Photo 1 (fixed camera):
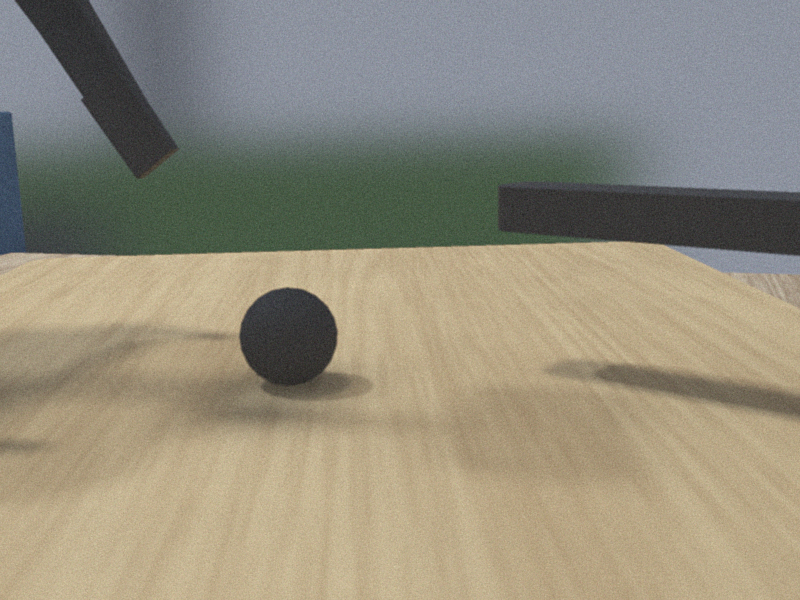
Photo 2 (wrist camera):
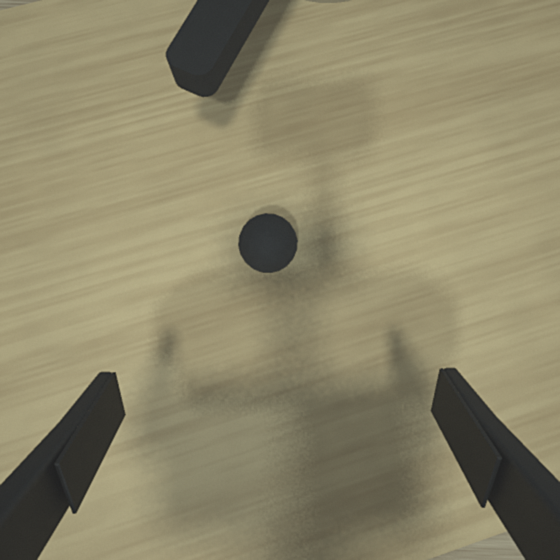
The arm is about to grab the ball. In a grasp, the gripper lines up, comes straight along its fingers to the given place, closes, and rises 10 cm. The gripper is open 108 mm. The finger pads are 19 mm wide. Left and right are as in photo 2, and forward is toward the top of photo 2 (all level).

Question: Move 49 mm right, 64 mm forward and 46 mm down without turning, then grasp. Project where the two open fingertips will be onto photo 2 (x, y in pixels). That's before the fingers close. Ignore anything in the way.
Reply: (268, 249) and (482, 248)

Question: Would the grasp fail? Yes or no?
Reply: Yes

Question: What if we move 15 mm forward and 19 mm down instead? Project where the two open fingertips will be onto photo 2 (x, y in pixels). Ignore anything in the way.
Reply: (143, 350) and (412, 347)

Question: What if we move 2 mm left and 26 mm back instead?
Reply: (109, 477) and (435, 472)
